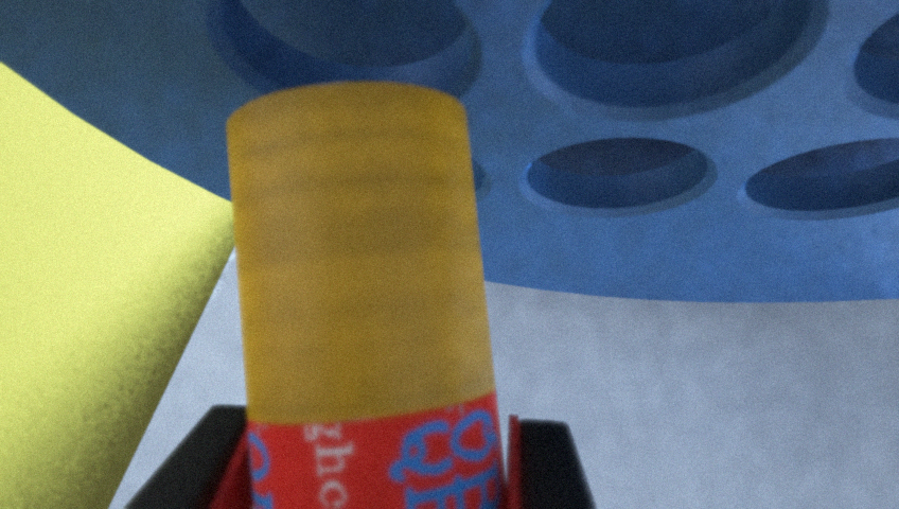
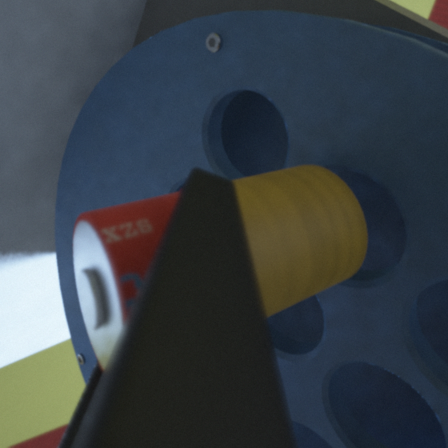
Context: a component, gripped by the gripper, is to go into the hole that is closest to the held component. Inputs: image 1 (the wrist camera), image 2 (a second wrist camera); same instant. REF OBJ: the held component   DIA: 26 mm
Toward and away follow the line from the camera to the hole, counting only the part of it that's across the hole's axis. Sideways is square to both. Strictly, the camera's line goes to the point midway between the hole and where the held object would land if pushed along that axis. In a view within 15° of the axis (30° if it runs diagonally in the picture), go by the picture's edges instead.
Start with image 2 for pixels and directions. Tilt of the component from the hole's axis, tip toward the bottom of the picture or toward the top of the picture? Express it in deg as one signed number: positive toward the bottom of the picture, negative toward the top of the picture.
11
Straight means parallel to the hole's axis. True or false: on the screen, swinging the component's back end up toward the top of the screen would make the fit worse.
True
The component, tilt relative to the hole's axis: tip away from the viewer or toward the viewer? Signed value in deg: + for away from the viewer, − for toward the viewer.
-10
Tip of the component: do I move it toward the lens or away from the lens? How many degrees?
Away from the lens, 10°
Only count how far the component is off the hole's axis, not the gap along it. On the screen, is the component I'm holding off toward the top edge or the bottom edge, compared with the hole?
top
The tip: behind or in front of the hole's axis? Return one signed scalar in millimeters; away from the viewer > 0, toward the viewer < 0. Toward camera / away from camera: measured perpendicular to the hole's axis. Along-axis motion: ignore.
1
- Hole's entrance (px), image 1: (348, 54)
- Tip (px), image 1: (349, 122)
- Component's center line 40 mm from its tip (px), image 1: (383, 490)
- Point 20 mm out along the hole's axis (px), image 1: (327, 228)
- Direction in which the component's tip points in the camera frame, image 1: [-0.10, -0.99, 0.09]
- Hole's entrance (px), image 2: (342, 226)
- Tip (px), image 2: (317, 221)
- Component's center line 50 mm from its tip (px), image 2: (95, 296)
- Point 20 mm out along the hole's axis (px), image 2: (300, 260)
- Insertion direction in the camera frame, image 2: [0.66, -0.16, 0.74]
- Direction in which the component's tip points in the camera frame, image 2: [0.83, -0.12, 0.54]
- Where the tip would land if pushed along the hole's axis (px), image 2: (328, 213)
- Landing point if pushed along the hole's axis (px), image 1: (354, 75)
